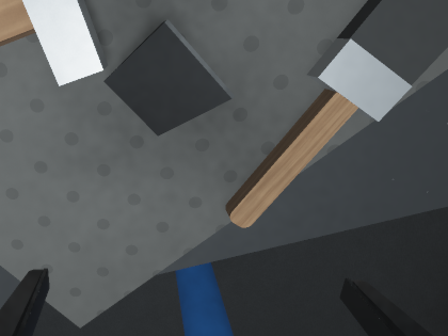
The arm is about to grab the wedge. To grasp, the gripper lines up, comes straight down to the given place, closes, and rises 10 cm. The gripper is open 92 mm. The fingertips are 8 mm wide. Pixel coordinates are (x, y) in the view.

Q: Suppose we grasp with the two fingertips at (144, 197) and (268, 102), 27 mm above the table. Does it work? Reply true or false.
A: false
